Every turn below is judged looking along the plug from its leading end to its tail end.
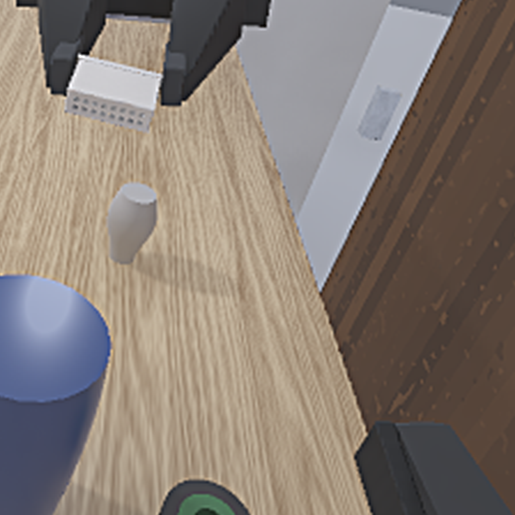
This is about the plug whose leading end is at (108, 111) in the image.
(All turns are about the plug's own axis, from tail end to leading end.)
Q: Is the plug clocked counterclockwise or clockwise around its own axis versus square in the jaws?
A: clockwise

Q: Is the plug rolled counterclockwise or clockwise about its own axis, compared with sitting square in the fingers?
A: clockwise
